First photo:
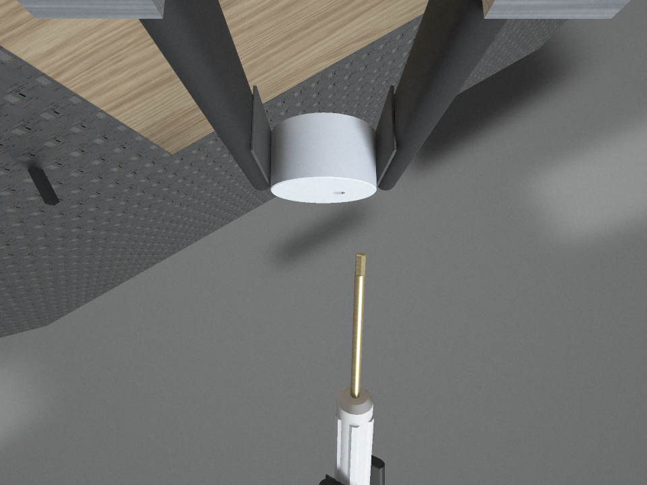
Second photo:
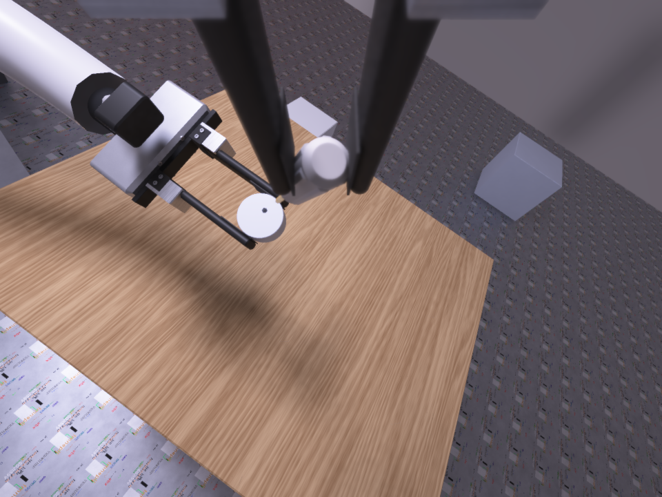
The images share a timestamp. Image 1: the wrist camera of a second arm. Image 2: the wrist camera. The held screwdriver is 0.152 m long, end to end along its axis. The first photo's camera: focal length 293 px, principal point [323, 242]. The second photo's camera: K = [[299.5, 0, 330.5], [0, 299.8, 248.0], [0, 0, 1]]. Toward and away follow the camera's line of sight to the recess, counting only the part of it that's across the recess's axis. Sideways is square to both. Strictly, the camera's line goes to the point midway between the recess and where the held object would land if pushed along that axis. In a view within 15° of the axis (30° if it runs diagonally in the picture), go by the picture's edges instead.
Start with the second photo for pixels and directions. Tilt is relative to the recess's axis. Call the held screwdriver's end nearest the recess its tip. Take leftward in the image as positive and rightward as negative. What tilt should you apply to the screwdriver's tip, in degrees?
-7°
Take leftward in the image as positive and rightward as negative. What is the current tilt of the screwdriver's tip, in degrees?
7°
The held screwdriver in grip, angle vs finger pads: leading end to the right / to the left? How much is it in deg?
left, 15°
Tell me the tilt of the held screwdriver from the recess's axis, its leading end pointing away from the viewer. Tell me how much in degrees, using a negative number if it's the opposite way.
+18
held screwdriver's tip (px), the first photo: [360, 253]
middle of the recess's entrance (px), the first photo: [338, 192]
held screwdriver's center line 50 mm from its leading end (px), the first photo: [356, 348]
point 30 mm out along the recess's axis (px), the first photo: [338, 265]
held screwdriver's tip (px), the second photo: [277, 200]
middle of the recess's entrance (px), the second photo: [264, 210]
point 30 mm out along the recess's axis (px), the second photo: [257, 200]
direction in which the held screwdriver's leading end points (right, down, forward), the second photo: [-0.29, -0.05, 0.95]
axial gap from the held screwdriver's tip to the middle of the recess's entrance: 25.1 mm
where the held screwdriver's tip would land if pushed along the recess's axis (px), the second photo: [281, 209]
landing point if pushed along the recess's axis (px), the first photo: [360, 199]
